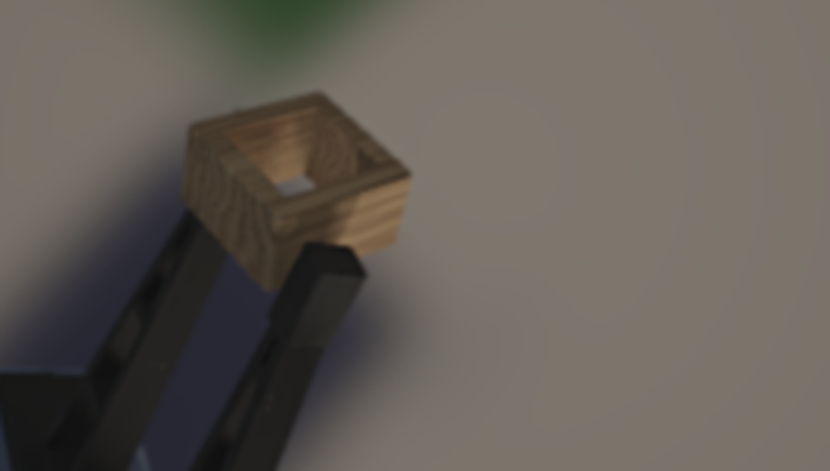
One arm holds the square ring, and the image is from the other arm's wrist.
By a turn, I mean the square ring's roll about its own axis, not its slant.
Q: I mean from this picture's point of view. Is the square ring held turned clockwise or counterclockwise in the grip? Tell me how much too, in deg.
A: Counterclockwise, 15°
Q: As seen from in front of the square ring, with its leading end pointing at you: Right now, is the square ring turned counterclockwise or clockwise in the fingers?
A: Counterclockwise
